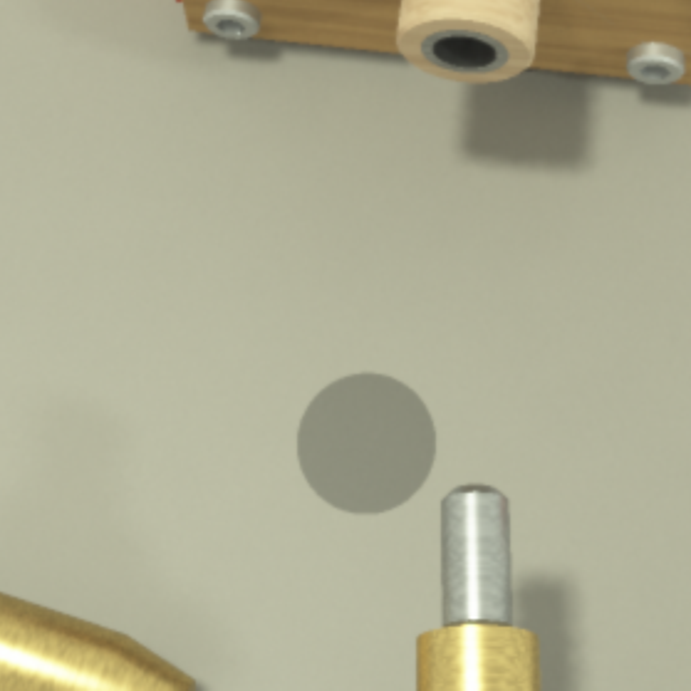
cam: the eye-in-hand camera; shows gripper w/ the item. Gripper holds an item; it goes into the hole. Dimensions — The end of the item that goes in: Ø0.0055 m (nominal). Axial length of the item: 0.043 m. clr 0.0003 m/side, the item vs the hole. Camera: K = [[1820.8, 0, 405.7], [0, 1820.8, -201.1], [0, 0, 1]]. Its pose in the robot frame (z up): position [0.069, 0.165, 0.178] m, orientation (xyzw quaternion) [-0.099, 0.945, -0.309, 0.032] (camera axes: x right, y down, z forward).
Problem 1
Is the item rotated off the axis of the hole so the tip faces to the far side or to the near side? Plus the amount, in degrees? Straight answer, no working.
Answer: 0°
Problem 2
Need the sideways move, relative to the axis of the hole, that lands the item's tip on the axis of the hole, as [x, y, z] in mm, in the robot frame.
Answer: [4.8, 0.4, -0.1]
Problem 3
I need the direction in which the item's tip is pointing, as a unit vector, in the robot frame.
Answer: [0.21, -0.98, 0.00]
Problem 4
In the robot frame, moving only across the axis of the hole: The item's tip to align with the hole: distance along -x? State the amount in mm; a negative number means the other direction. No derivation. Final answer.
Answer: -4.8
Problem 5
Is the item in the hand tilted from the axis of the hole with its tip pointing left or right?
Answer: Left
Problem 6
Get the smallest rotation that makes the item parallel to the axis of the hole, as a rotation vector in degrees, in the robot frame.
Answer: [0, 0, -7]
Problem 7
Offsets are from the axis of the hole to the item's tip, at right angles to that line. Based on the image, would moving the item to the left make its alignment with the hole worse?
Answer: No
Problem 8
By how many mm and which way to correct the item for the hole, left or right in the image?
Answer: 4.8 mm left
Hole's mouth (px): (464, 51)
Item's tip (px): (474, 491)
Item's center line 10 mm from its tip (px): (477, 624)
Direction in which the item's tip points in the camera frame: [0.00, -0.81, 0.59]
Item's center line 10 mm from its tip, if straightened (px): (461, 623)
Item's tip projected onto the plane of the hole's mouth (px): (516, 56)
